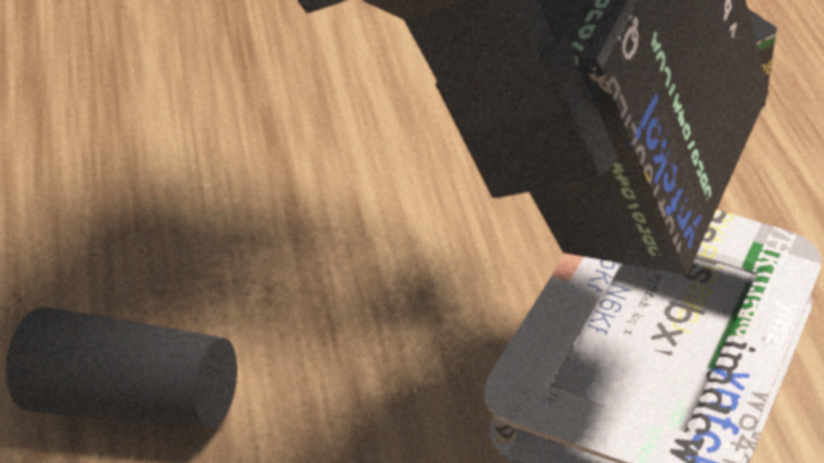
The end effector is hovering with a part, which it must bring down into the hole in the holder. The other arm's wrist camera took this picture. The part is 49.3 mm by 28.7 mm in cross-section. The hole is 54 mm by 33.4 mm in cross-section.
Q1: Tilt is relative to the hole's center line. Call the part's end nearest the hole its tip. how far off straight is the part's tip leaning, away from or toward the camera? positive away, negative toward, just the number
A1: +7°

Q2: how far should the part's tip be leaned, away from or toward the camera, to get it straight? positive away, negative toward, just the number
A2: -7°

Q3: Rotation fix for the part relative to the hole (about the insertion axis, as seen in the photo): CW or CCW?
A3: CCW

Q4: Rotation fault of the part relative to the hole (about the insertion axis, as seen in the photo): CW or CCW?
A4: CW

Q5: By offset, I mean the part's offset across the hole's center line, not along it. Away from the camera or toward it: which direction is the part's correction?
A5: Toward the camera.

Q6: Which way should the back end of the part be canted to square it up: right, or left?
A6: It should be canted right.

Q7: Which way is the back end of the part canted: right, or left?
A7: It's canted left.
